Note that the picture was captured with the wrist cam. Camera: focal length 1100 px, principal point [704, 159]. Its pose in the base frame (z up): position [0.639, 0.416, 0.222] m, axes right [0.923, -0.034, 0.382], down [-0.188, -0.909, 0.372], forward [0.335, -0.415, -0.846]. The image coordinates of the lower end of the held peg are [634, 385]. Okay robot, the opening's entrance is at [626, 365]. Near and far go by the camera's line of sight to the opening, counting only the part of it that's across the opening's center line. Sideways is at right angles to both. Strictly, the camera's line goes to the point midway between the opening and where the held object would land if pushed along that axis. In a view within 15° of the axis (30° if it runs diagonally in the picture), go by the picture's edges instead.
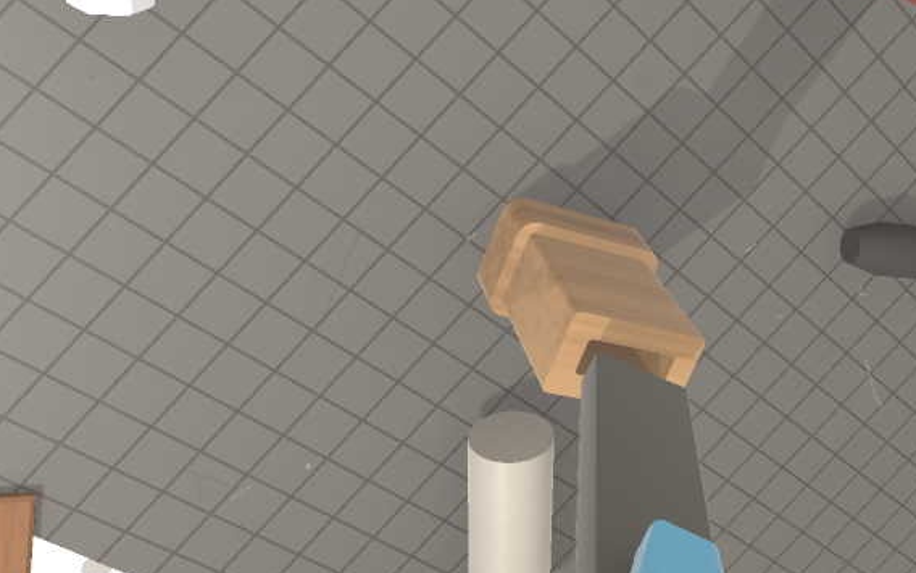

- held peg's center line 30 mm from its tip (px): [642, 497]
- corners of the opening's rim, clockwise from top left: [589, 338], [676, 356], [660, 390], [574, 373]
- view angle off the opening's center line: 38°
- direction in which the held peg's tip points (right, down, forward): [-0.09, -0.26, 0.96]
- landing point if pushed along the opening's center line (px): [621, 364]
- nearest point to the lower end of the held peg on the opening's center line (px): [638, 386]

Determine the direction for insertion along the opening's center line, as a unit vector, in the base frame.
[0.00, 0.00, -1.00]

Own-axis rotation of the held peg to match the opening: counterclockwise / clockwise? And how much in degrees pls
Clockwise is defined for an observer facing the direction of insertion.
counterclockwise, 3°

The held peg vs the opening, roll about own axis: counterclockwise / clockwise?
clockwise

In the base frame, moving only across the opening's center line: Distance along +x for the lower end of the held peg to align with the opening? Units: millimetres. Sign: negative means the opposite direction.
0.7

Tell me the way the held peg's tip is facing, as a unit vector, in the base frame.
[0.28, -0.16, -0.95]

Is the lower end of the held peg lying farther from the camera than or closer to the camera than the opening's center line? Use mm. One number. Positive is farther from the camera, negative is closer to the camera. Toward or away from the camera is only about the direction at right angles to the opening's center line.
-0.6

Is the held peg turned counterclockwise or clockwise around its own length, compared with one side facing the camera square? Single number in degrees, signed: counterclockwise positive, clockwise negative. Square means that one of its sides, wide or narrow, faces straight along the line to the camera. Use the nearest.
-30

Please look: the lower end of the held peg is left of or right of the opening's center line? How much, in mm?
left, 0.5 mm

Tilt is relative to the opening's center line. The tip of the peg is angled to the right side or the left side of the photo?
It is angled to the right side.

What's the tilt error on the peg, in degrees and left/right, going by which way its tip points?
12° right

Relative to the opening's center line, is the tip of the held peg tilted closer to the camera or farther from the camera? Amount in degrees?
farther, 15°
